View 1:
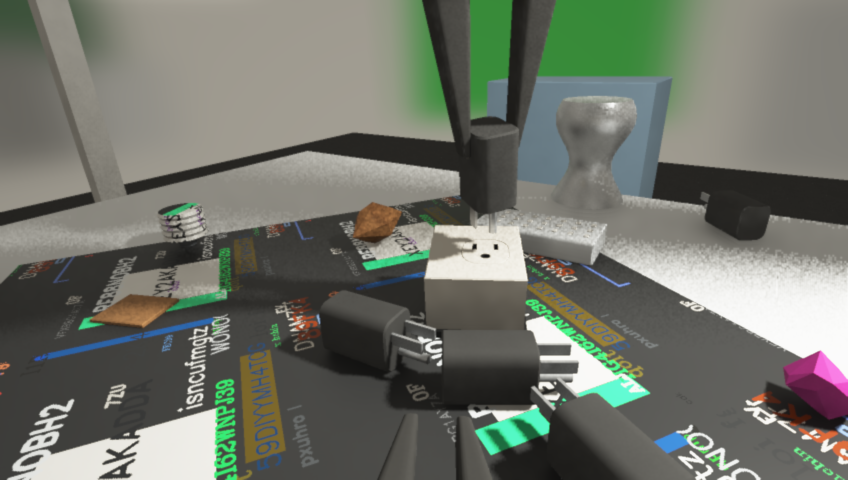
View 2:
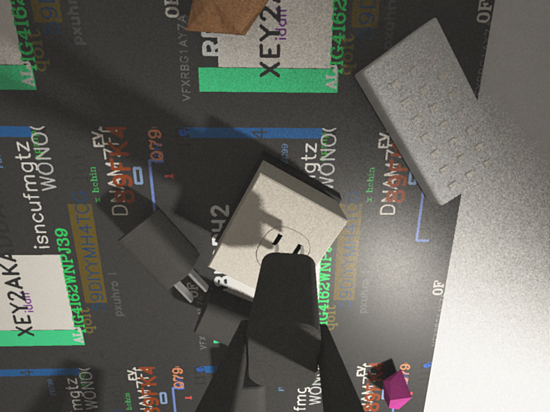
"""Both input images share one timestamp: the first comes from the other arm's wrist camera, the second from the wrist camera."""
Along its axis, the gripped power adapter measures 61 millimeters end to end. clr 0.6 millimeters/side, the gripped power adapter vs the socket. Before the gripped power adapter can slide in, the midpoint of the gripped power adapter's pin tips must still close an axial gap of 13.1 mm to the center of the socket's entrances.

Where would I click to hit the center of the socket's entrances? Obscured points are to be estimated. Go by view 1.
[485, 251]
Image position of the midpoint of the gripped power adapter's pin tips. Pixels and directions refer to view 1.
[487, 227]
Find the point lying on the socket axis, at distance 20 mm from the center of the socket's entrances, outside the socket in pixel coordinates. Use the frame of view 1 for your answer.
[486, 220]
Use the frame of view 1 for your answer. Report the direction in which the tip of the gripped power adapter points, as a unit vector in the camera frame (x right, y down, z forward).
[0.08, 0.84, 0.53]
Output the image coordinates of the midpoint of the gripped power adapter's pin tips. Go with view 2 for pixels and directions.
[289, 258]
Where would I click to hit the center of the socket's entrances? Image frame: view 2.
[282, 252]
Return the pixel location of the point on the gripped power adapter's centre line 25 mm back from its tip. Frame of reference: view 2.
[286, 289]
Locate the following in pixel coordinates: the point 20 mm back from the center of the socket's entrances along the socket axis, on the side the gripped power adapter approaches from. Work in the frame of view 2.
[283, 271]
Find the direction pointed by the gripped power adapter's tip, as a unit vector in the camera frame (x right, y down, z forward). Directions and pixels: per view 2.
[0.08, -0.39, 0.92]
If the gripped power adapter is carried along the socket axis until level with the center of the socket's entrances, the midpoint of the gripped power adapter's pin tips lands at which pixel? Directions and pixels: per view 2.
[288, 247]
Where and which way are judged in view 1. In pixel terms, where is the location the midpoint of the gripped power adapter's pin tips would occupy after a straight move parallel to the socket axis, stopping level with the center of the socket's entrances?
[487, 247]
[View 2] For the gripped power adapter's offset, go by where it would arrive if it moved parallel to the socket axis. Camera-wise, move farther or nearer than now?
Farther
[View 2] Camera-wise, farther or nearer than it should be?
Nearer
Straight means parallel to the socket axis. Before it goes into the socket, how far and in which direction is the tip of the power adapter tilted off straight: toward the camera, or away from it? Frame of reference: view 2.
3° toward the camera
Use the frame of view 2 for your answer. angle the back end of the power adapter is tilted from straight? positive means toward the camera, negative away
-3°
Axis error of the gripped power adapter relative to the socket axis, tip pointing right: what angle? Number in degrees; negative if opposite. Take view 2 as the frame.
4
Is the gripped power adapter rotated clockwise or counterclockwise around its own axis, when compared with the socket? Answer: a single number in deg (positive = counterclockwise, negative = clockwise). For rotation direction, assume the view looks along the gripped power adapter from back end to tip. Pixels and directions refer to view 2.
28
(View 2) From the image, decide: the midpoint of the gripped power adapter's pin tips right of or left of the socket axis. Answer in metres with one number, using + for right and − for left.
0.0032
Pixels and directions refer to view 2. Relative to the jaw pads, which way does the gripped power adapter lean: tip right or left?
right
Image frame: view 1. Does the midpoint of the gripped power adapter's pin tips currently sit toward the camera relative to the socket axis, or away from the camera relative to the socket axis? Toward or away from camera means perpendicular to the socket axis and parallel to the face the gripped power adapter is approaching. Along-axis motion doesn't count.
away
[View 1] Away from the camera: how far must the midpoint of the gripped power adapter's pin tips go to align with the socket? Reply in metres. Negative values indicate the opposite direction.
-0.0043
